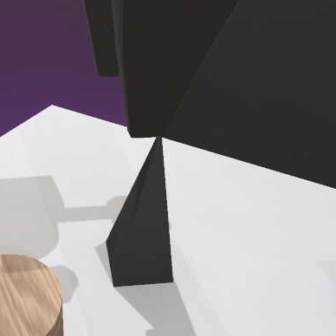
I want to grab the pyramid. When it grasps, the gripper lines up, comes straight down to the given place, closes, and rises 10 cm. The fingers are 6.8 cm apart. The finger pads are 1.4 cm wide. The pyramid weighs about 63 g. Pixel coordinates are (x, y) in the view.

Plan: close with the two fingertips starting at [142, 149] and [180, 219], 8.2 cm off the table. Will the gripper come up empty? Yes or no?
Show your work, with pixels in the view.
Way in: clear.
The fingers overlap it by 2.5 cm from their tips.
Width at the pads: 1.2 cm
Once gripped, the pads press on it about 10° from head-on.
Weight: about 63 g
Center of mass: [142, 234], 0.0 cm horizontally from the middle of where it's gripped
The pads can hold that.
Answer: No
